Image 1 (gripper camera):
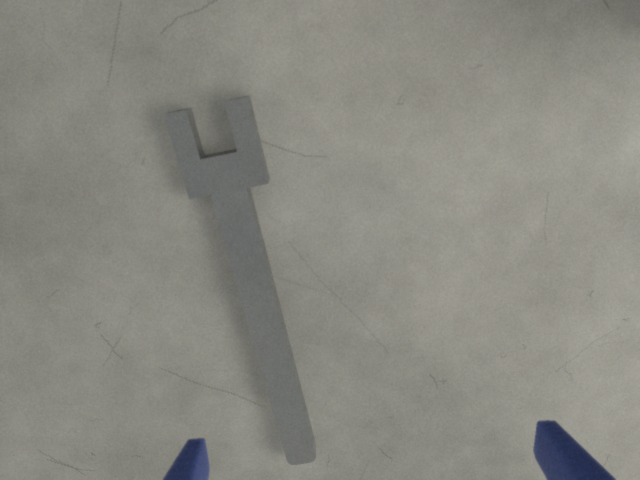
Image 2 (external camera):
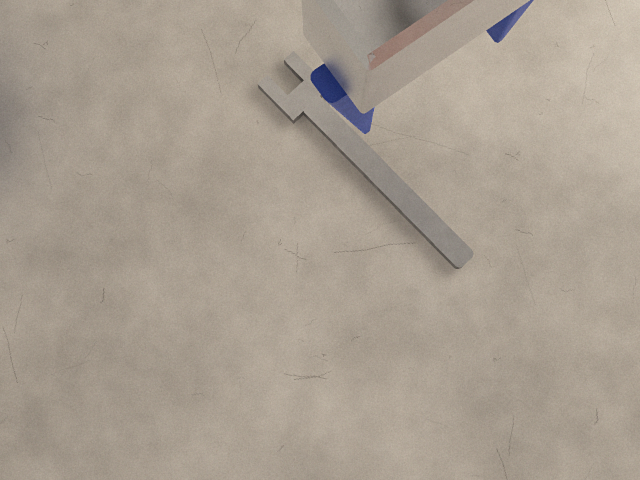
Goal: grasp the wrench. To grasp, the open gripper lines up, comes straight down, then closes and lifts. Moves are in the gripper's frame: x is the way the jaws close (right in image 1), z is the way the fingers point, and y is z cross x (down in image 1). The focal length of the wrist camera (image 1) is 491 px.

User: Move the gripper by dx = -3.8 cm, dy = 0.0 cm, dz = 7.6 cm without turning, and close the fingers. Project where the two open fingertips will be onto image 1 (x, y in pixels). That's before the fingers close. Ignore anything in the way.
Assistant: (150, 311) and (356, 300)

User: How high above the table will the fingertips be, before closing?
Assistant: 1.5 cm

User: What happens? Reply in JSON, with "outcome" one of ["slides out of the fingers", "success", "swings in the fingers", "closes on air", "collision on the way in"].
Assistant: {"outcome": "closes on air"}

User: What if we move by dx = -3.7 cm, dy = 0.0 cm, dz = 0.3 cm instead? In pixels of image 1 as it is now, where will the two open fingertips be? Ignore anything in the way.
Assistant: (64, 451) and (383, 435)
